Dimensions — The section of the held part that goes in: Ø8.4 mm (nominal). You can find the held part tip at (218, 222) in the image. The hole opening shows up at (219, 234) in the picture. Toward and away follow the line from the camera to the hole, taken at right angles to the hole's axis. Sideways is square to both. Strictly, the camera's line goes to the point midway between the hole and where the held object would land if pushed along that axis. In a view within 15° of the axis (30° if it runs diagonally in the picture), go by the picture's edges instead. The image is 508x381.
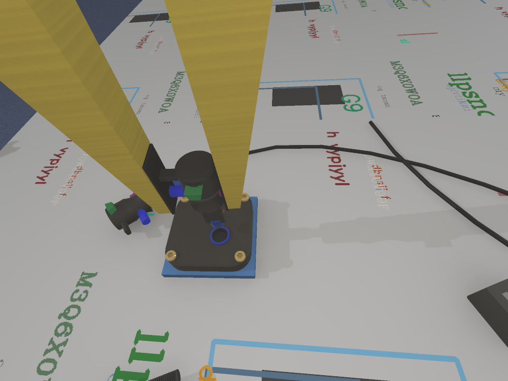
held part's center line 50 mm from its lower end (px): (197, 170)
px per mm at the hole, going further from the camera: 1.4
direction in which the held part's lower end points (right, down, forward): [0.07, 0.56, 0.83]
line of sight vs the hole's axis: 29°
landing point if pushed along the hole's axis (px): (220, 228)

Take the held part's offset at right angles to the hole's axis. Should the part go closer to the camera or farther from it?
Closer

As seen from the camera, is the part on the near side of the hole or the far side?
far

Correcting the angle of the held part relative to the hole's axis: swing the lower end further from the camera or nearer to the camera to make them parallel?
nearer
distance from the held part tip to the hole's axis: 4.4 mm
